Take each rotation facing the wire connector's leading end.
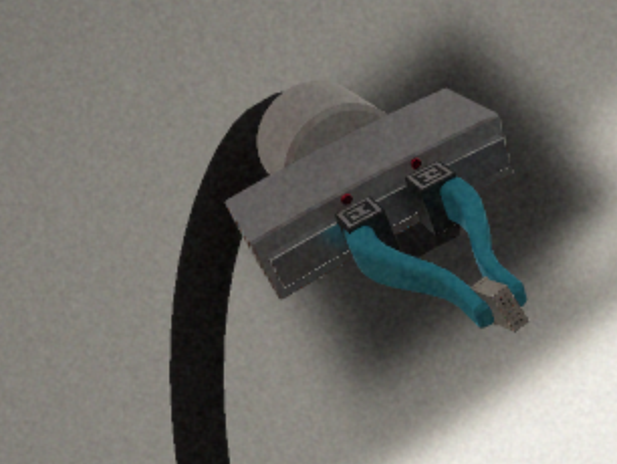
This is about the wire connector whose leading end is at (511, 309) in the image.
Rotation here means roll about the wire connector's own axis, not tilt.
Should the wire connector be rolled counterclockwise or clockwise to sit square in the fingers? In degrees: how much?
Clockwise, 8°
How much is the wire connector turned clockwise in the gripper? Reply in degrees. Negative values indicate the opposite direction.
-8
